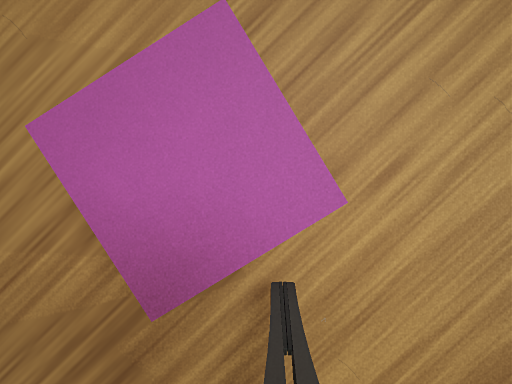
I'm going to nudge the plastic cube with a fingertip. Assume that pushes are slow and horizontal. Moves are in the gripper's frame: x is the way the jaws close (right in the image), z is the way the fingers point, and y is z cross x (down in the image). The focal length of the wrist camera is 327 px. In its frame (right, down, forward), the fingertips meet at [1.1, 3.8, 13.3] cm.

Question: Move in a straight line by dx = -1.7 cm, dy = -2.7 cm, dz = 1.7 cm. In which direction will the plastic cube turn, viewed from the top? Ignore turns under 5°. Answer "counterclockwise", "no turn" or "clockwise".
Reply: no turn

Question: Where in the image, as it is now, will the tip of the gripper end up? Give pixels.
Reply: [241, 206]
